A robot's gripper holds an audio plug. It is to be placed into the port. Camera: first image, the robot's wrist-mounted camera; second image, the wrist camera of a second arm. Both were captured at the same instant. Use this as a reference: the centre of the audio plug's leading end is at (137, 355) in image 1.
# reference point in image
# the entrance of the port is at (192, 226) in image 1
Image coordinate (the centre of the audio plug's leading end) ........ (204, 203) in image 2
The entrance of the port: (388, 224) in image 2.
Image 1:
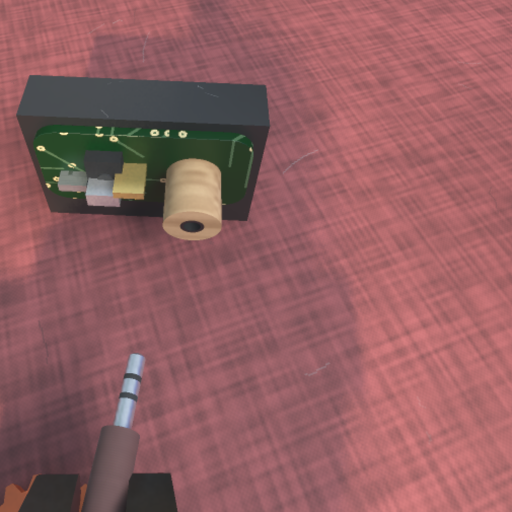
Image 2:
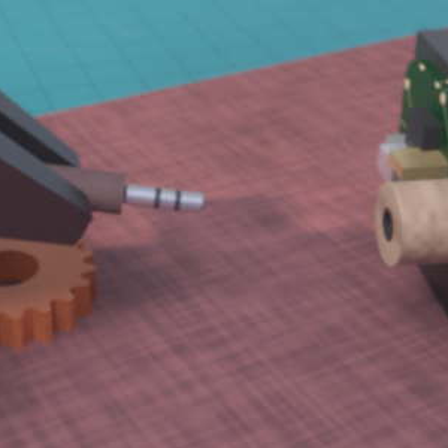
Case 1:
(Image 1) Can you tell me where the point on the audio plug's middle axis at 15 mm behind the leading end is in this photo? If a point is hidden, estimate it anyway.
(119, 439)
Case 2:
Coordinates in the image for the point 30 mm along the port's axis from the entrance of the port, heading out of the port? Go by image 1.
(188, 359)
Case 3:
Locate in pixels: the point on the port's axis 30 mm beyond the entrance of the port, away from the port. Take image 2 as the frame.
(212, 237)
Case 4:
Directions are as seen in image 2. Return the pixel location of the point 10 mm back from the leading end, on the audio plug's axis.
(146, 196)
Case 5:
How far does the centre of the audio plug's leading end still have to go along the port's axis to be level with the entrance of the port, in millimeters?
29.8 mm
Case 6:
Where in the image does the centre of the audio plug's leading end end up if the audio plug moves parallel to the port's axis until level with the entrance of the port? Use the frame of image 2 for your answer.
(370, 192)
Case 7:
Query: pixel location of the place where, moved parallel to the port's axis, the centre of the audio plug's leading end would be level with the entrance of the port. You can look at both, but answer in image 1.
(149, 223)
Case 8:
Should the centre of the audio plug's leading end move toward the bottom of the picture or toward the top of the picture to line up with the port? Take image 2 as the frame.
down
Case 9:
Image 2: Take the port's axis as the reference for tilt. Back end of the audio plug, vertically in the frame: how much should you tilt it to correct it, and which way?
10°, down
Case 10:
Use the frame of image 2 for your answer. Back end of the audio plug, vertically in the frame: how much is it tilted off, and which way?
10°, up
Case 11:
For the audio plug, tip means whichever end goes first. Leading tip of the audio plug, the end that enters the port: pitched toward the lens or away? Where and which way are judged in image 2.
Toward the lens
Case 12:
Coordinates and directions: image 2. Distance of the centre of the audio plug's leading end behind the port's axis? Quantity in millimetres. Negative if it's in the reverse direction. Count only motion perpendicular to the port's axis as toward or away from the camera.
8.5
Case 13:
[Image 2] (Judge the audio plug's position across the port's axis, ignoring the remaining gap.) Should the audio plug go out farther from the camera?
No
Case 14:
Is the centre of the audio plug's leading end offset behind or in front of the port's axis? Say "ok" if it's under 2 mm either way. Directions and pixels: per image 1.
ok
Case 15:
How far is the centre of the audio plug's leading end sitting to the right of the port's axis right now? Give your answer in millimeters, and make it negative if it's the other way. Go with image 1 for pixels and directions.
-10.2
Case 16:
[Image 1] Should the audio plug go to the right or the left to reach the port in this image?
The right
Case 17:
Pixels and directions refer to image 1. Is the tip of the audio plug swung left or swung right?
It's swung right.
